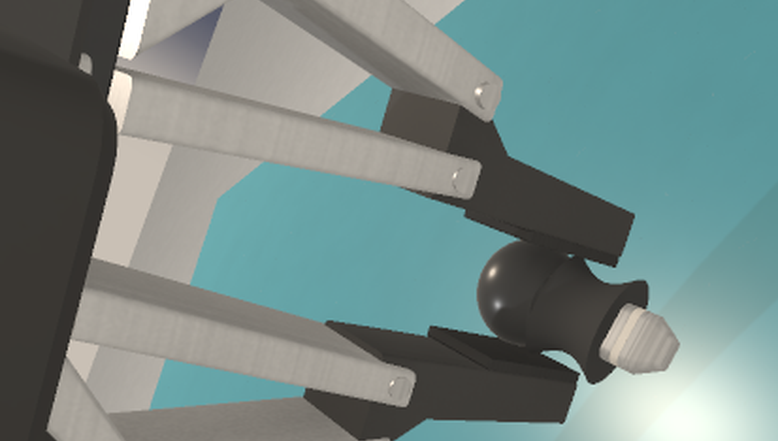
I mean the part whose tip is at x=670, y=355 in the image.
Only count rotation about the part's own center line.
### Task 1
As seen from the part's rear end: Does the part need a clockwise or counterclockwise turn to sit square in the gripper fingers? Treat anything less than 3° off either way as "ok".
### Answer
Clockwise
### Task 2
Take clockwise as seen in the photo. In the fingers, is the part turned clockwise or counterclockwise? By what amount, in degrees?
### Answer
14° clockwise
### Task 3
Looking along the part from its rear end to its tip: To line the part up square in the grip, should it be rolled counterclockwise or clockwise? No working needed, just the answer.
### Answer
Clockwise
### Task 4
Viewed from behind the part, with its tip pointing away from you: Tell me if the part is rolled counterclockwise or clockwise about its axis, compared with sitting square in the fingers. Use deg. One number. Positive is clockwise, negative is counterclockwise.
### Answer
-14
